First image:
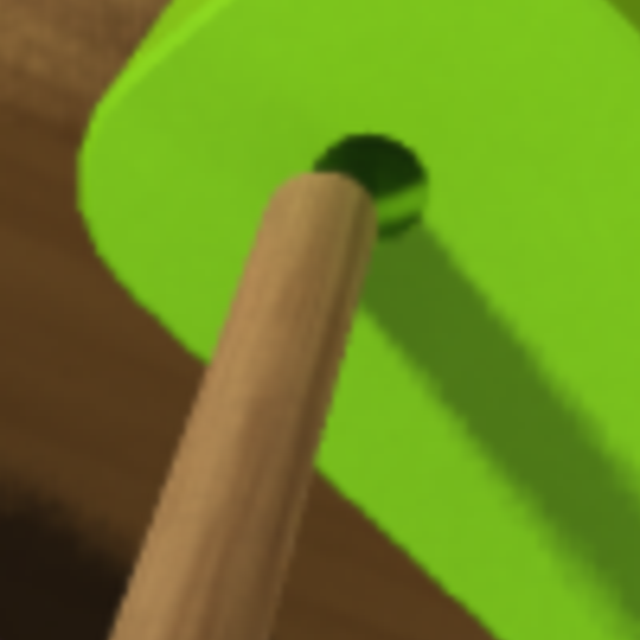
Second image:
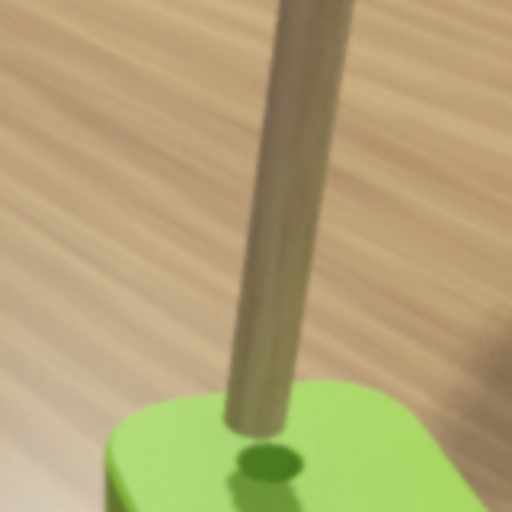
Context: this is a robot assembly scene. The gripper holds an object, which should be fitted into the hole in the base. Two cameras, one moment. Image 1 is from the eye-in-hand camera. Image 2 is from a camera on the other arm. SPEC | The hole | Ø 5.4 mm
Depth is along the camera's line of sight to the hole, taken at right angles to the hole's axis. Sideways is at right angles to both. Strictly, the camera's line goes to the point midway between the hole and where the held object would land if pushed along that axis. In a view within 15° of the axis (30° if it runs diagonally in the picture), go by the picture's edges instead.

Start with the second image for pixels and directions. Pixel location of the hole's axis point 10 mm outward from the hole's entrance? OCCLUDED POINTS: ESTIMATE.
x=277, y=356

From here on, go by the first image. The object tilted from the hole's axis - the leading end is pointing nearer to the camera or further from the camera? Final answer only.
Further

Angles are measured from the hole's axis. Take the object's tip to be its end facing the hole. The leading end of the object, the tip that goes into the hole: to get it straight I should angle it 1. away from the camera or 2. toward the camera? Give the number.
2

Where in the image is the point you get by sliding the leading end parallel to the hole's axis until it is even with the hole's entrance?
x=337, y=189

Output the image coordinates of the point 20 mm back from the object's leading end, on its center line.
x=251, y=445

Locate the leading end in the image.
x=321, y=222

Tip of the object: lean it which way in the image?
Right

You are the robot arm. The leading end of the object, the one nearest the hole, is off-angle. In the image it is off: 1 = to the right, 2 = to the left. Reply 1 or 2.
2

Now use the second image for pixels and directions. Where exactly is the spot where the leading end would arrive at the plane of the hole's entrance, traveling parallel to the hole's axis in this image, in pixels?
x=252, y=457

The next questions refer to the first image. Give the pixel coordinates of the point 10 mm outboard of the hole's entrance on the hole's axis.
x=325, y=288

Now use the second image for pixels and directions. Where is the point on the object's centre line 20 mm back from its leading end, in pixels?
x=287, y=199

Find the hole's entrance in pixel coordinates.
x=270, y=462

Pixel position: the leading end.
x=254, y=421

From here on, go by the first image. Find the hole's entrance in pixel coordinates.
x=370, y=189

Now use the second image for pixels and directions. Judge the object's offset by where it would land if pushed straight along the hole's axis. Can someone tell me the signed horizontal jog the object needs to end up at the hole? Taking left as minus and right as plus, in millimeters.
+1.5 mm

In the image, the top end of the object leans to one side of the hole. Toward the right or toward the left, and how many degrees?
Toward the right, 4°
